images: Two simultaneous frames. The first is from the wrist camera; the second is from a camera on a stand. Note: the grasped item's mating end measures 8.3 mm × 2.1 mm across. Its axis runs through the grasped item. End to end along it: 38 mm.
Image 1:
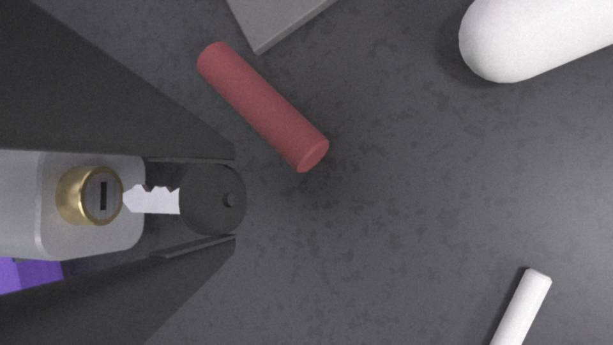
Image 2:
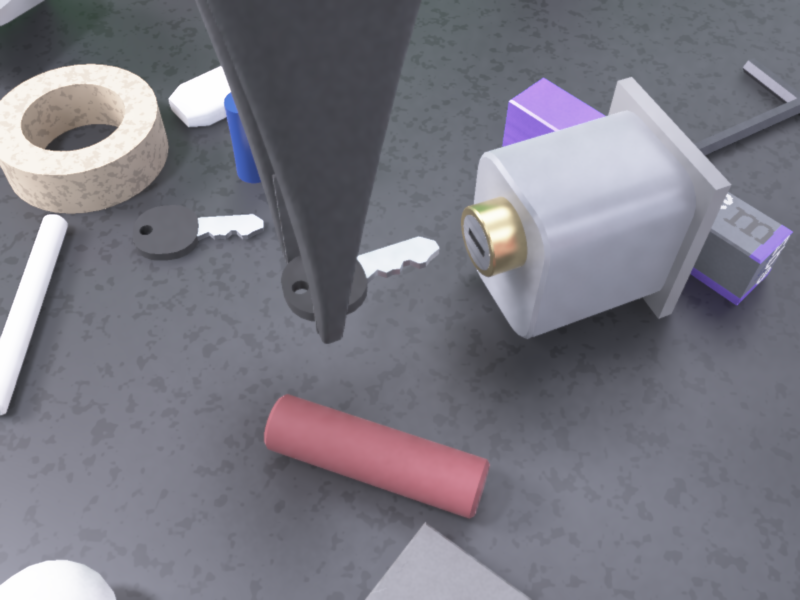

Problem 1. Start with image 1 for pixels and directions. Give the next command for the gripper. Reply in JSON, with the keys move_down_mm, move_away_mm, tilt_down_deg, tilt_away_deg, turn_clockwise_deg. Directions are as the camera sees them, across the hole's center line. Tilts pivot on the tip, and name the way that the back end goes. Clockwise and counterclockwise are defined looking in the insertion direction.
{"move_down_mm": -0.3, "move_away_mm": 2.8, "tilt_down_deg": 0, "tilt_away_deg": 0, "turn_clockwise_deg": 3}
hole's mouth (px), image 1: [103, 196]
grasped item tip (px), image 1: [125, 197]
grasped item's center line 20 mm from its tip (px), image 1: [184, 198]
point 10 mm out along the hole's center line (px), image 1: [130, 196]
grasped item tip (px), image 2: [437, 247]
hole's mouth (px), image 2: [476, 242]
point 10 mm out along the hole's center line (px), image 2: [439, 254]
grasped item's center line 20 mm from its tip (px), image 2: [359, 272]
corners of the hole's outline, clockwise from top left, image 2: [469, 227], [485, 251], [484, 258], [468, 233]
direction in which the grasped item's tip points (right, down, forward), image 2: [0.92, -0.31, 0.24]
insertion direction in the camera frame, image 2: [0.92, -0.31, 0.24]
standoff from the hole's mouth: 10.8 mm
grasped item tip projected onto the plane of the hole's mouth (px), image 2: [477, 234]
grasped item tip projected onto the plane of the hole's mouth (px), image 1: [96, 196]
